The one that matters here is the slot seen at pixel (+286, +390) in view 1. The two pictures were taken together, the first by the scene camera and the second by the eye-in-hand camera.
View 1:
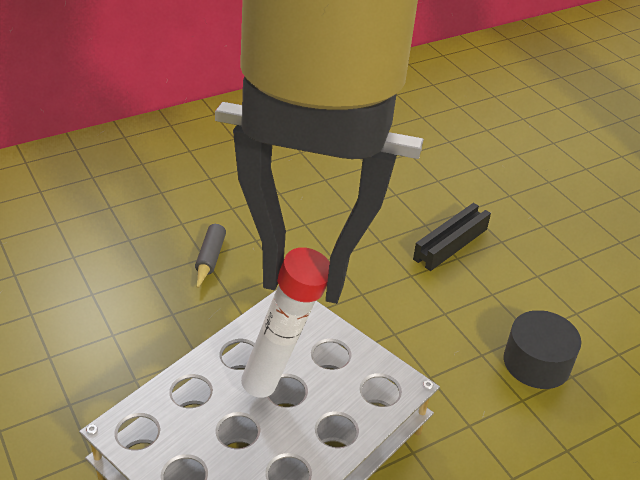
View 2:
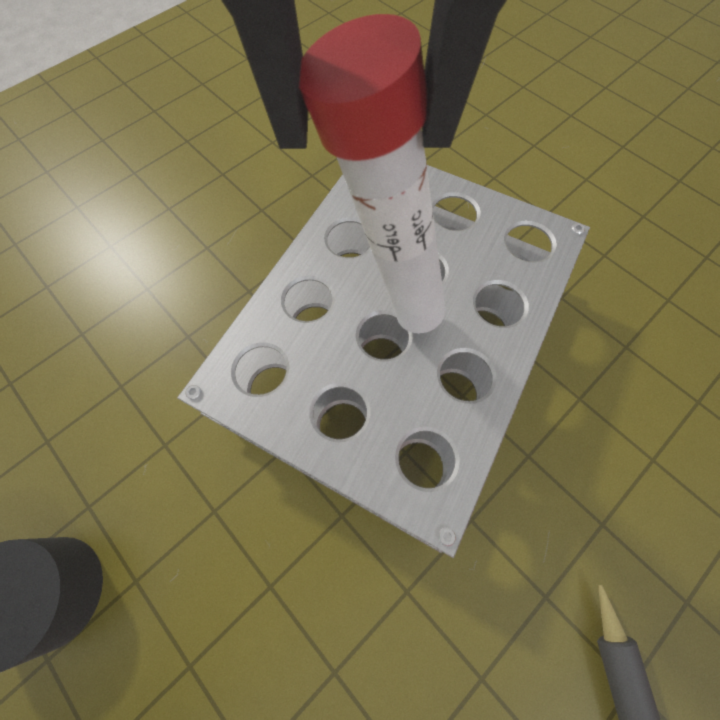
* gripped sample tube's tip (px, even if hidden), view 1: (258, 383)
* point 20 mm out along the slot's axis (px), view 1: (287, 369)
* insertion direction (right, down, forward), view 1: [-0.05, 0.74, 0.67]
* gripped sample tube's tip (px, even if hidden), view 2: (420, 312)
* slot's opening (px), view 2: (383, 335)
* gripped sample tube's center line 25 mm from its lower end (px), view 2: (413, 282)
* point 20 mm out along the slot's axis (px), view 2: (386, 314)
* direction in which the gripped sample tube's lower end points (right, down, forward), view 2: [0.26, 0.37, 0.89]
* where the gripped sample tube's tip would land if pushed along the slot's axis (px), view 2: (418, 322)
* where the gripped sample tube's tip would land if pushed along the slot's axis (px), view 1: (258, 393)

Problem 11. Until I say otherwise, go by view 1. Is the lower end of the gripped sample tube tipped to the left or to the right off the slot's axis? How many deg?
14° left

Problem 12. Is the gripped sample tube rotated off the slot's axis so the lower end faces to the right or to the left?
left

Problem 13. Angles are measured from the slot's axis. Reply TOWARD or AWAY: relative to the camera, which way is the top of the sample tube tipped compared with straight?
TOWARD

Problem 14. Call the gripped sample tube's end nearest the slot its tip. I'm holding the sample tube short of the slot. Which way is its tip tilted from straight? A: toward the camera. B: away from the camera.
B

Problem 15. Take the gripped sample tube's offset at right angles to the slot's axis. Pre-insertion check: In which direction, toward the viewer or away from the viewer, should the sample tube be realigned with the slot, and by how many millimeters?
Away from the viewer, 2 mm

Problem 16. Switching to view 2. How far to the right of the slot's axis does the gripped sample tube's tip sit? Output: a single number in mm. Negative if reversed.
15

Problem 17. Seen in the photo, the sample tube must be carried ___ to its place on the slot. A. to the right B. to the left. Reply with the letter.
B

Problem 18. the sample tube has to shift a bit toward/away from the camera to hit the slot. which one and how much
toward, 10 mm

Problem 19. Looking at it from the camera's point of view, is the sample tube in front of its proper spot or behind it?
behind
